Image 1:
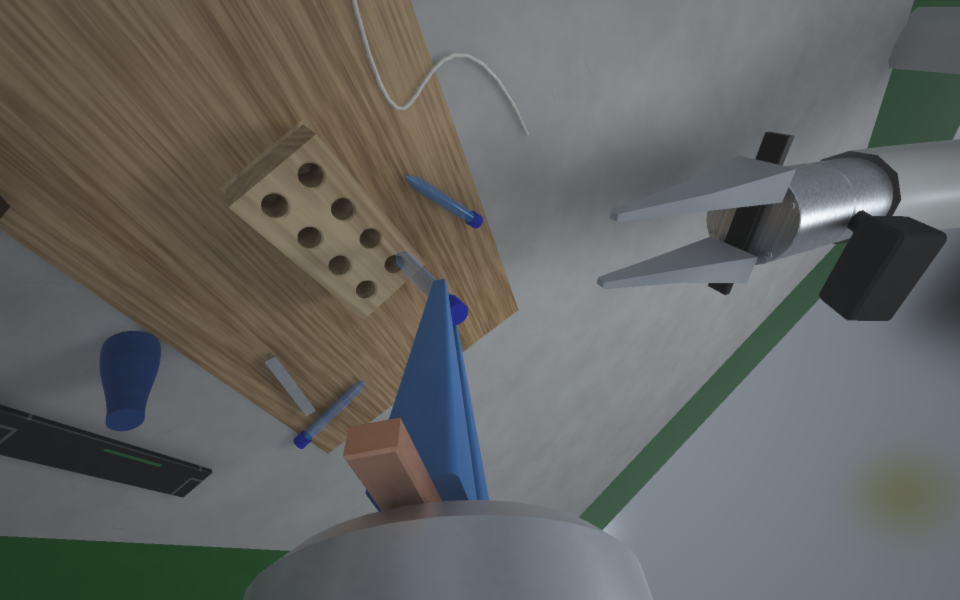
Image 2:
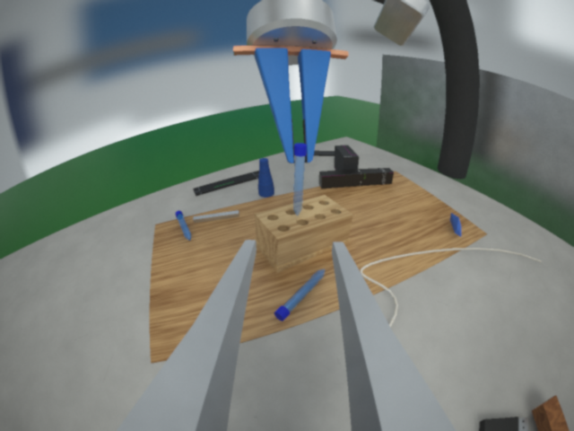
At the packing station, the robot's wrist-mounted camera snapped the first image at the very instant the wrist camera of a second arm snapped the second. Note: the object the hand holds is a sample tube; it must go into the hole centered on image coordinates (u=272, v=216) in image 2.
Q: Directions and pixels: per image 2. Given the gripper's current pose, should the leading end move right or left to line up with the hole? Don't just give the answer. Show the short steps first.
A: Leading end at [297, 215], hole at [272, 216]
Gap along the axis ≈ 13.7 mm
Pushed straight in, it lands at [296, 227]
Its miss has a component of 23.9 px right
Scale that way ≈ 1.0 px/mm
Offset = 23.9 / 1.0 = 23.9 mm
Answer: left

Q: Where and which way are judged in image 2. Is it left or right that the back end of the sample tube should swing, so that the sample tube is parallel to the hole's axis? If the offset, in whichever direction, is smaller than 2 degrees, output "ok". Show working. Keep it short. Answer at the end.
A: Leading end at [297, 215]
50 mm back along its center line: [299, 165]
If it were straight, that would be at [299, 165]
The difference has a component of 0.0 px right
At about 1.17 px/mm, that's 0.0 / 1.17 = 0.0 mm
Its back end leans asin(0.0 / 50) = 0° that way
Answer: ok

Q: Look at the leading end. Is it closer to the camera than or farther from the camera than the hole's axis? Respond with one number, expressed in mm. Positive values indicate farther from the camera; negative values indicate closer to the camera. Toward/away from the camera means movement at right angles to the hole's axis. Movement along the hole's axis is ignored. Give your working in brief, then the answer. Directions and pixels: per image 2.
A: Image 2: leading end at [297, 215], hole at [272, 216]
Image 1: leading end at [398, 254], hole at [366, 290]
Let g be the gap along the axis, d the offset away from image 2's camera, and s the offset to the right in image 2
s ≈ 24.0 mm
In image 2 it looks 1.2 mm out along the axis: 0.84 g + 0.54 d - 0.03 s = 1.2
In image 1 it looks 25.0 mm across the axis (right is positive): -0.94 d + 0.33 s = 25.0
Solving: g = 14.0 mm, d = -18.2 mm
Answer: -18.2
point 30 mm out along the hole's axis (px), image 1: [383, 314]
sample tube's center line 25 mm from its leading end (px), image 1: [416, 272]
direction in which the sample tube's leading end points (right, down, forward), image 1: [-0.51, -0.45, 0.73]
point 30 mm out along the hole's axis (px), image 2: [272, 190]
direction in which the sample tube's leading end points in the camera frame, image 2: [-0.03, 0.85, 0.53]
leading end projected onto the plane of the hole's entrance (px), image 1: [389, 245]

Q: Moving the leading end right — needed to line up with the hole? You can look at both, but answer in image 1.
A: no
